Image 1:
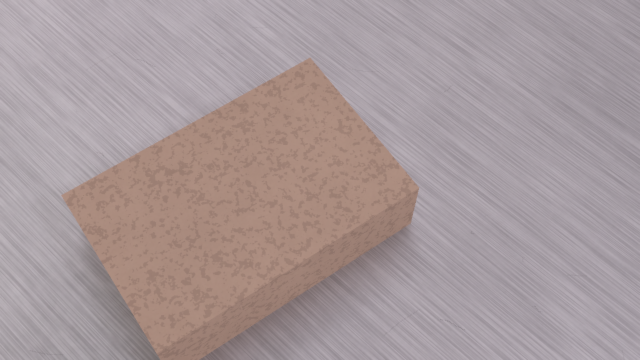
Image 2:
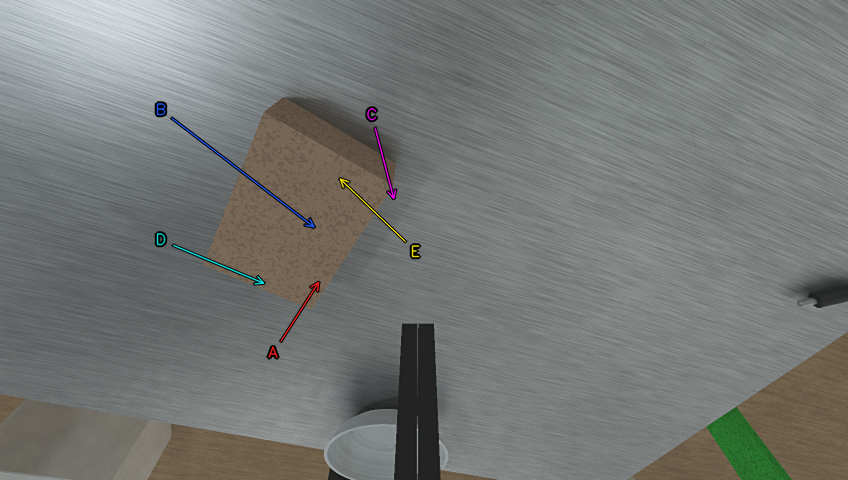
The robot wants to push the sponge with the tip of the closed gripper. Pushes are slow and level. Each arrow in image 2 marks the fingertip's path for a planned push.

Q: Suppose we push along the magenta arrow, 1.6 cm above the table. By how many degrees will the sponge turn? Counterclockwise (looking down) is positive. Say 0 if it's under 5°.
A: -21
